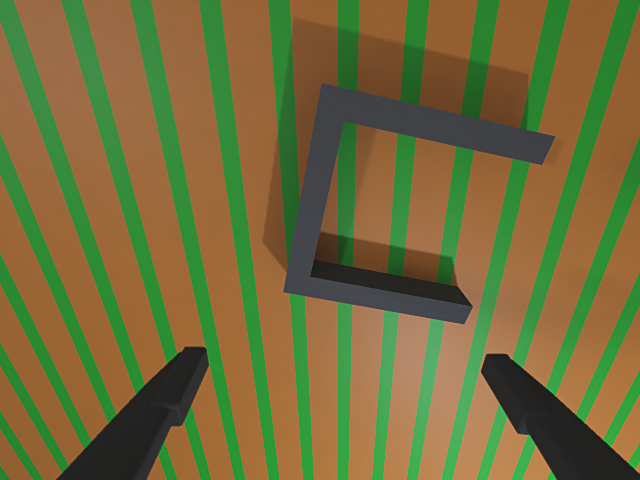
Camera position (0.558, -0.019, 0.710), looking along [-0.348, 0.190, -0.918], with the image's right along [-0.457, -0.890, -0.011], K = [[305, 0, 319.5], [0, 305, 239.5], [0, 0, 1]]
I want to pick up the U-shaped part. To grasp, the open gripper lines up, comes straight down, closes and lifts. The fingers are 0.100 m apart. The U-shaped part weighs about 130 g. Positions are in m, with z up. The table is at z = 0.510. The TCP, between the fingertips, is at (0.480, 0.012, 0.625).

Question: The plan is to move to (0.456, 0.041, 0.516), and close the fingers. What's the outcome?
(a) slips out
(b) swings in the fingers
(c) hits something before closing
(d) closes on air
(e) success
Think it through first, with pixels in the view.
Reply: Open fingertips: (246, 281) and (381, 284)
Their height above the table: 0.006 m
Way in: a finger hits the U-shaped part at (388, 294).
Answer: c
